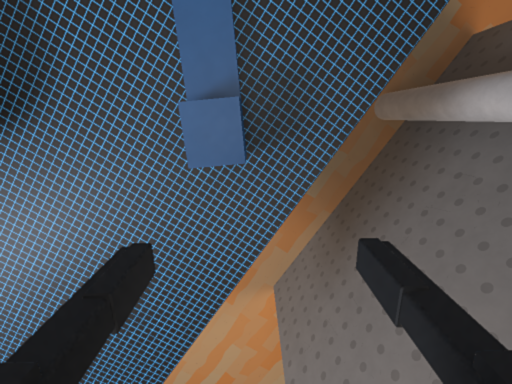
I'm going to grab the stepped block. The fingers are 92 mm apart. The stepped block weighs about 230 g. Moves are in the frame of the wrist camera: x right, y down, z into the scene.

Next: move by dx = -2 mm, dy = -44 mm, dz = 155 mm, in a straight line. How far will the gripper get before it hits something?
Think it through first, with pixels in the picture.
Path of the gripper's tip: (255, 256) to (254, 177)
Height above the table: 190 mm to 29 mm
Nothing is in the way.
Answer: All the way

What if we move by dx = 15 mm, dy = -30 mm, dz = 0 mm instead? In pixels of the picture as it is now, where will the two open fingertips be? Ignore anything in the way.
(188, 192) and (390, 188)

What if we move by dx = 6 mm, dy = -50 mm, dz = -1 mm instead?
(166, 147) and (370, 143)

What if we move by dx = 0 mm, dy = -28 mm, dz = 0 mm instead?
(154, 196) and (356, 192)

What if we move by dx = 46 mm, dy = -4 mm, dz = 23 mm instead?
(256, 240) and (425, 237)

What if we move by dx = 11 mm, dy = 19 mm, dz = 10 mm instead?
(185, 292) and (370, 288)

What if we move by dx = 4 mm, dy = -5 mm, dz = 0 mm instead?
(163, 246) and (365, 242)

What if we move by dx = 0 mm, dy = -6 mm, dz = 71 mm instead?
(192, 225) and (319, 222)
